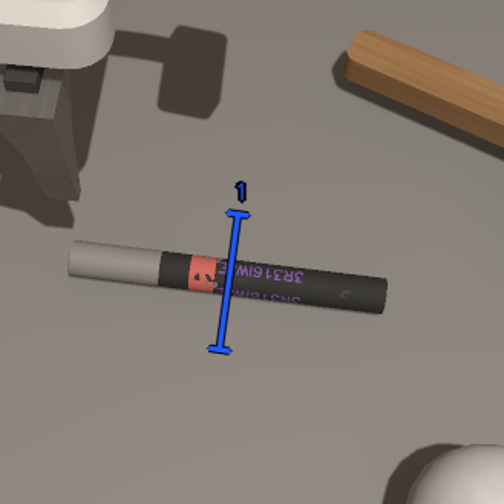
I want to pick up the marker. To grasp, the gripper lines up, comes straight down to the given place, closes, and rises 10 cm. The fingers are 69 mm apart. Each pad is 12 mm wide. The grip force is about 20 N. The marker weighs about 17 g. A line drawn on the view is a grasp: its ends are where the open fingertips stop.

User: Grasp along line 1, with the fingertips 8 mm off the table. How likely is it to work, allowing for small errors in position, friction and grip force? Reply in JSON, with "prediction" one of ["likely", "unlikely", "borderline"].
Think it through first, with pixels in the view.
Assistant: Open fingertips: (219, 349) and (238, 214)
Way in: clear.
The fingers overlap it by 9 mm from their tips.
Width at the pads: 15 mm
Once gripped, the pads press on it head-on.
Weight: about 17 g
Center of mass: (226, 276), 2 mm horizontally from the middle of where it's gripped
The pads can hold that.
Answer: {"prediction": "likely"}
